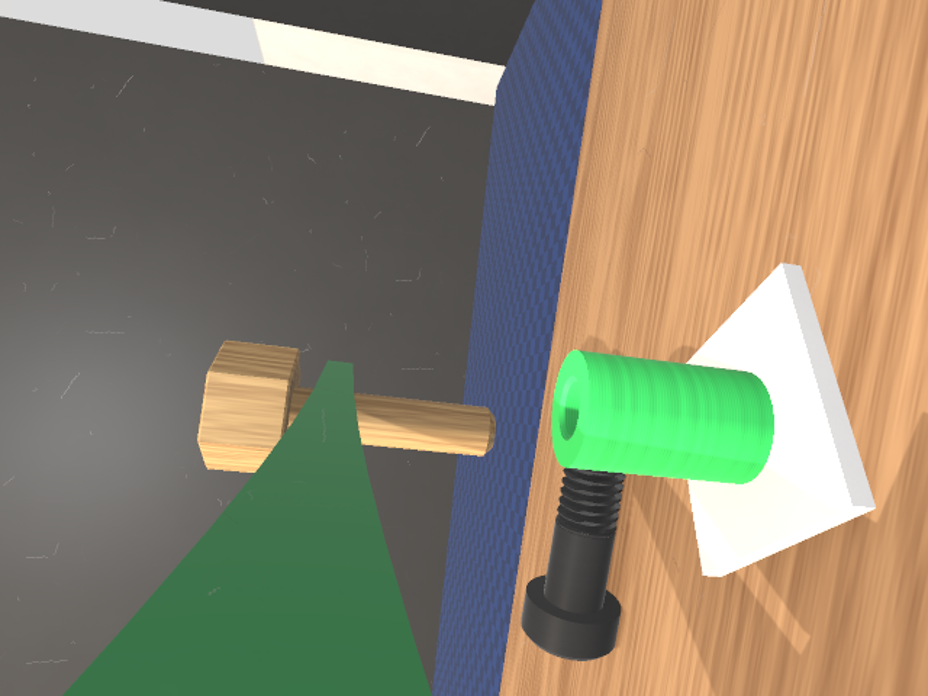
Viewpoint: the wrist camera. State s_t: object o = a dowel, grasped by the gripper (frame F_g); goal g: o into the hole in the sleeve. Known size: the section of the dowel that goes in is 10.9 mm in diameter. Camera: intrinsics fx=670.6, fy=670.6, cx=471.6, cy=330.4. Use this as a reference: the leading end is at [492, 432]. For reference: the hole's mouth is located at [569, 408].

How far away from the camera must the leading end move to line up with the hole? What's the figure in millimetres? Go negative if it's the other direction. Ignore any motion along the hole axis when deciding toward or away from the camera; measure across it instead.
-5.1
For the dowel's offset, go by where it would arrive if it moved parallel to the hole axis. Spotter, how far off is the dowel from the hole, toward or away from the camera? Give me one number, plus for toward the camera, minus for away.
-5.1 mm
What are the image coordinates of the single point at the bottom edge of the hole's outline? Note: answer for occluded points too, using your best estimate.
[566, 435]
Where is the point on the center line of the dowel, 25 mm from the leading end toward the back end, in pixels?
[380, 420]
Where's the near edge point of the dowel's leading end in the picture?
[495, 433]
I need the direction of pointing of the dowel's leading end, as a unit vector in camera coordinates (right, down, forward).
[0.98, 0.12, 0.16]
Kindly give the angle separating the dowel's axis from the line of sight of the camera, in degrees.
78
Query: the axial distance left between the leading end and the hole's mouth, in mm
15.7
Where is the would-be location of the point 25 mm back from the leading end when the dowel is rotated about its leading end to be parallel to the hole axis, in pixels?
[380, 420]
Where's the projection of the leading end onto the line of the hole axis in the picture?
[500, 400]
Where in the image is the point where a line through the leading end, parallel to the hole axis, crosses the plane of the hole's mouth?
[559, 439]
